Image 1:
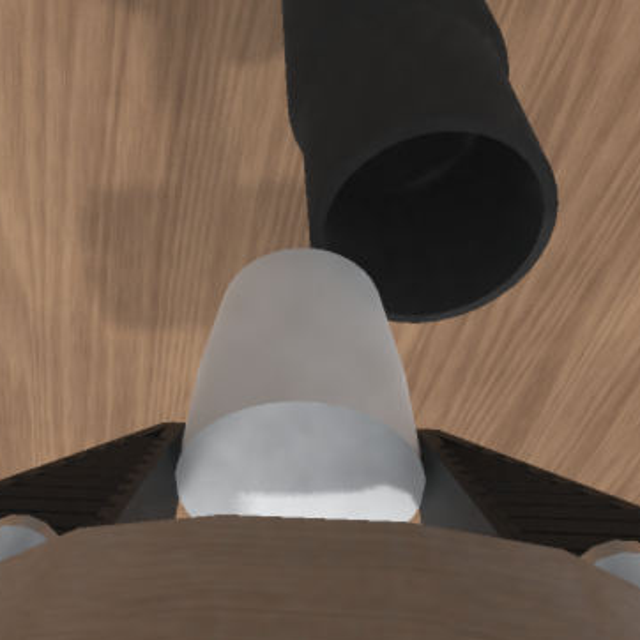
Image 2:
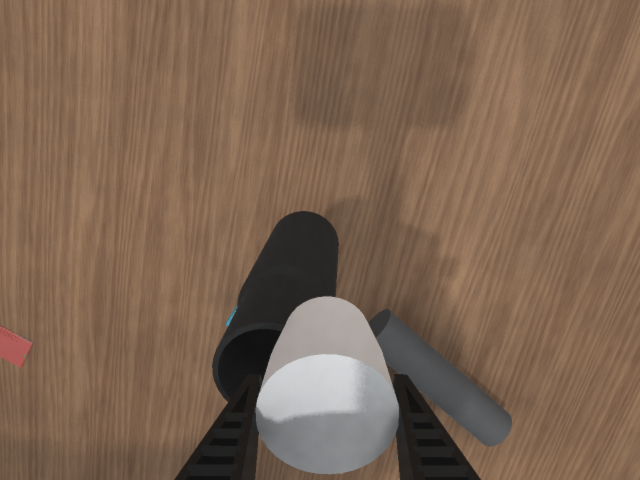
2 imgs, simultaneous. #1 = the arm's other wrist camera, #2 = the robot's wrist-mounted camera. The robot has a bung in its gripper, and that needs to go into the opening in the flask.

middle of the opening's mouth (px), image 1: (430, 232)
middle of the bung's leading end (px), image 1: (300, 314)
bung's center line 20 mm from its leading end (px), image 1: (298, 411)
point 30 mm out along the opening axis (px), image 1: (471, 387)
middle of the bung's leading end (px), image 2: (327, 335)
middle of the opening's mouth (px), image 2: (267, 373)
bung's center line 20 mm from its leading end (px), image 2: (327, 379)
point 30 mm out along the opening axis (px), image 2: (245, 452)
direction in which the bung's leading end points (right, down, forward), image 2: [0.01, -0.31, 0.95]
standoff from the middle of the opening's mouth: 1 mm
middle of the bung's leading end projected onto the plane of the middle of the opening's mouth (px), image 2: (327, 334)
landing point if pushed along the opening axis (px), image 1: (299, 311)
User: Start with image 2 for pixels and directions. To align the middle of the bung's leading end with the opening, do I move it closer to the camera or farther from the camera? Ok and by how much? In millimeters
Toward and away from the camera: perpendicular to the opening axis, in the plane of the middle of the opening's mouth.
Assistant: 16 mm farther
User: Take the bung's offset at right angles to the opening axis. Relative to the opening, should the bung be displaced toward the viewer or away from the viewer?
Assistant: Away from the viewer
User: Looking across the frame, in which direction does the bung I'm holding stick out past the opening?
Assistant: To the right.
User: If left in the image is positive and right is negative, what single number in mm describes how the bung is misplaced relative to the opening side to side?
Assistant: -14 mm
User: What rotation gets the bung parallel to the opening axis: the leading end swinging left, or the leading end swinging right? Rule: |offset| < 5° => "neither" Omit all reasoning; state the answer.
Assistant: neither
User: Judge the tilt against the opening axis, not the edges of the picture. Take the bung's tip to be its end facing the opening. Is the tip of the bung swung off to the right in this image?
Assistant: No.
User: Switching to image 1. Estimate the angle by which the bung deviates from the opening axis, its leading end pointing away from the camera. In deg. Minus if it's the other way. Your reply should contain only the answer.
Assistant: 1
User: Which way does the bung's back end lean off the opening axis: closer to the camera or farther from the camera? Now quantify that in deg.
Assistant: 1° closer
